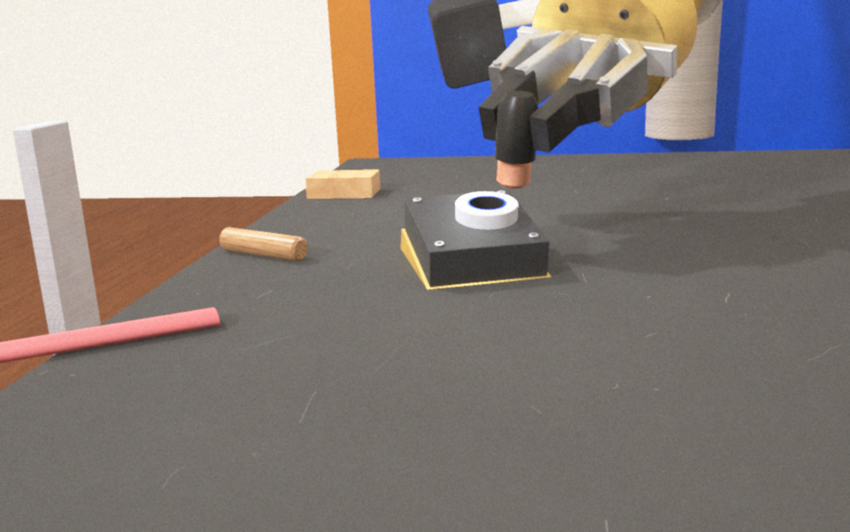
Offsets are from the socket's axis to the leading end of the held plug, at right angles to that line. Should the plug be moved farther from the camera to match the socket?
No

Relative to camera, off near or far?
Far

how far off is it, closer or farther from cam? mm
farther, 23.3 mm

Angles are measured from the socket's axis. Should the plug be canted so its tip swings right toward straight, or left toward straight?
Right

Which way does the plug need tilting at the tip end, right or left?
Right

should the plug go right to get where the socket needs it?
no

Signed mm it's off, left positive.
-12.1 mm
